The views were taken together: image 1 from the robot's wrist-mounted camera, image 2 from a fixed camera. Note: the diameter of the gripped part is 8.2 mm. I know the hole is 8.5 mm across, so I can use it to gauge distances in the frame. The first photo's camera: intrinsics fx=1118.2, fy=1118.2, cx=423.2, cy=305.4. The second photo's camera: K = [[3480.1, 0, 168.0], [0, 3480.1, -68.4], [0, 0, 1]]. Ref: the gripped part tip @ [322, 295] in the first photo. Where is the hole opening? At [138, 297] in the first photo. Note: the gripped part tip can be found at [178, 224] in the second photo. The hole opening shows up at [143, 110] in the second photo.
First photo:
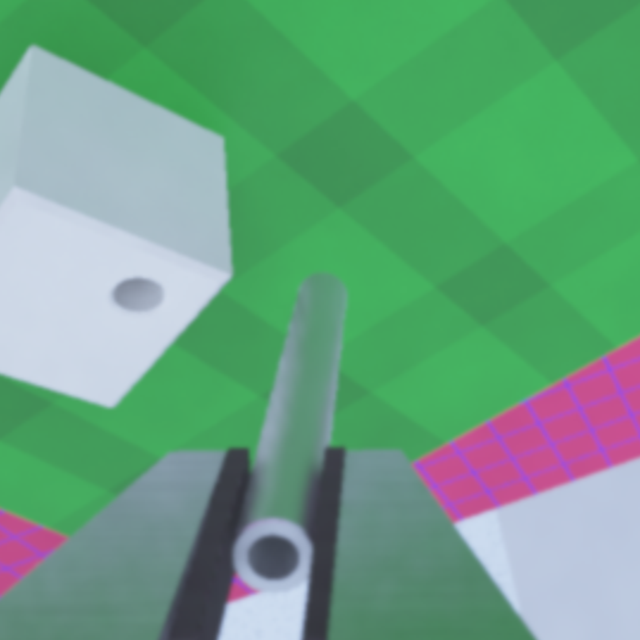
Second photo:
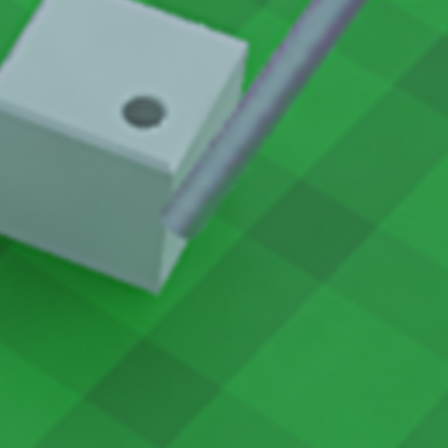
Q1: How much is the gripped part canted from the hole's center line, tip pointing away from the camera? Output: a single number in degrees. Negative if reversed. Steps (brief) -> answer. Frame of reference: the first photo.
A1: If it were straight, the gripped part would be seen about 47° from end-on
It's seen about 18° from end-on
Its back end leans 47 - 18 = 29° closer to the camera, so its tip points farther from the camera
Answer: +29
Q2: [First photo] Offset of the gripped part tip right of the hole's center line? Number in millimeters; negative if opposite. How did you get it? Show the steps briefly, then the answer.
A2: Tip at [322, 295], hole at [138, 297]
Gap along the axis ≈ 2.3 mm
Pushed straight in, it lands at [321, 285]
Its miss has a component of 182.9 px right
Scale that way ≈ 6.03 px/mm
Offset = 182.9 / 6.03 = 30.3 mm
Answer: +30.3
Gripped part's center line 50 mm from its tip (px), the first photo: [300, 414]
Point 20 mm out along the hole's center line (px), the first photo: [137, 392]
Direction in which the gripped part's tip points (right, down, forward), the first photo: [-0.03, -0.31, 0.95]
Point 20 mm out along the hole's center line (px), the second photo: [151, 40]
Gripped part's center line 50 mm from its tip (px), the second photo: [322, 25]
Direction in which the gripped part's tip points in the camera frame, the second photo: [-0.52, 0.75, 0.41]
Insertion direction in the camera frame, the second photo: [-0.08, 0.70, 0.71]
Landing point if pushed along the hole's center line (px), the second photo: [177, 232]
